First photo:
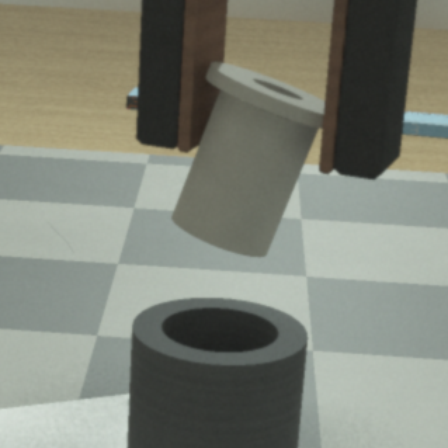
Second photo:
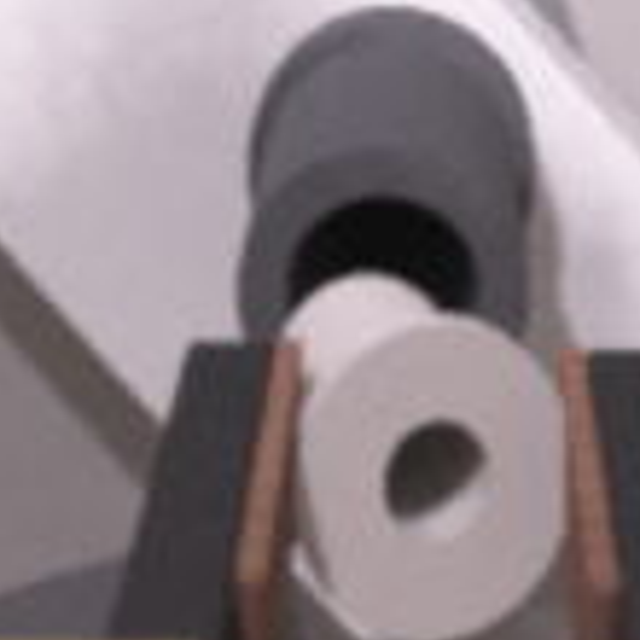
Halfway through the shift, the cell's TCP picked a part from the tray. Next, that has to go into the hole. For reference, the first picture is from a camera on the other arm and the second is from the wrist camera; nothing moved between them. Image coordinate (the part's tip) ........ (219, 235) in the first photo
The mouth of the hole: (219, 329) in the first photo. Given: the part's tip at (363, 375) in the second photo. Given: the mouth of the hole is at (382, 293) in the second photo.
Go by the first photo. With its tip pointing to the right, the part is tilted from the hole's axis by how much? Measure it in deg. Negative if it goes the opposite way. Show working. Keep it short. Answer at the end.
Tip at (219, 235)
20 mm back along its center line: (271, 105)
If it were straight, that would be at (228, 97)
The difference has a component of 43.7 px to the right
At about 7.22 px/mm, that's 43.7 / 7.22 = 6.1 mm
Its tail end leans asin(6.1 / 20) = 18° that way, so its tip points to the left
So: -18
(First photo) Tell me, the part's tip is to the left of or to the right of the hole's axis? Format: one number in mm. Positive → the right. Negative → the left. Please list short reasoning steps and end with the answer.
Tip at (219, 235), hole at (219, 329)
Gap along the axis ≈ 14.4 mm
Pushed straight in, it lands at (213, 327)
Its miss has a component of 6.7 px to the left
Scale that way ≈ 6.82 px/mm
Offset = 6.7 / 6.82 = 1.0 mm
So: -1.0
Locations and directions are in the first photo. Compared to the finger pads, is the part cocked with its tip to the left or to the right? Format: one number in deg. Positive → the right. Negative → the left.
-15
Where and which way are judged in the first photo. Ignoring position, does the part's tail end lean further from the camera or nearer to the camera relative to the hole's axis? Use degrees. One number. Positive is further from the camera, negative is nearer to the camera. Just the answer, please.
+4
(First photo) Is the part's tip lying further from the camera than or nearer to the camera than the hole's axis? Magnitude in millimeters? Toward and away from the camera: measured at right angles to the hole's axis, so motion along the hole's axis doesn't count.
Further, 0.5 mm
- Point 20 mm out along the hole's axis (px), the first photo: (228, 198)
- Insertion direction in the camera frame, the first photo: [-0.05, 0.93, 0.35]
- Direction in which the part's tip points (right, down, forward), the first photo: [-0.35, 0.89, 0.28]
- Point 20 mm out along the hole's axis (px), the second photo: (374, 415)
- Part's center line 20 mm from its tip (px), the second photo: (428, 467)
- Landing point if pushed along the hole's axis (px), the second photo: (370, 291)
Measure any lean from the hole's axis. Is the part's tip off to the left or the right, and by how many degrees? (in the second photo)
The left, 15°
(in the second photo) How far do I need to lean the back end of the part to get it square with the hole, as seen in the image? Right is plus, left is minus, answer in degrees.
-15°
